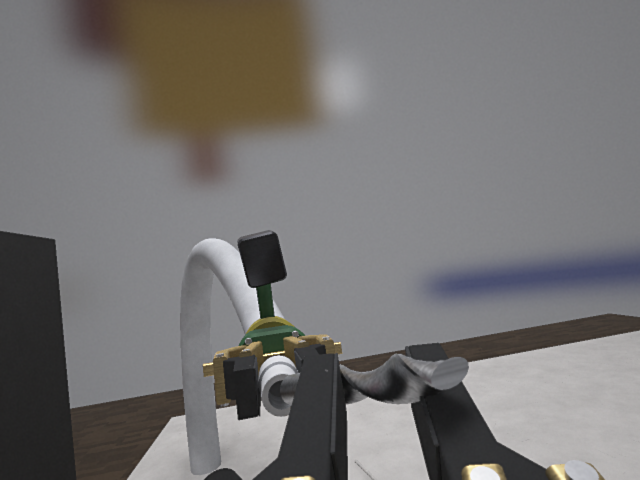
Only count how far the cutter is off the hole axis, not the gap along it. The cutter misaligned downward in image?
No
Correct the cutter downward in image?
Yes
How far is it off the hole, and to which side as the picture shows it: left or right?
4 mm to the right
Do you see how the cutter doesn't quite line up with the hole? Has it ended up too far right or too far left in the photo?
It's ended up too far right.
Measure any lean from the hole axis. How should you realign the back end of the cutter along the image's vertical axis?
Tilt it down
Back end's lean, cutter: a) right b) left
a
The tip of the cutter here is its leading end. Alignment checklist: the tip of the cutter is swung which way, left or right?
left
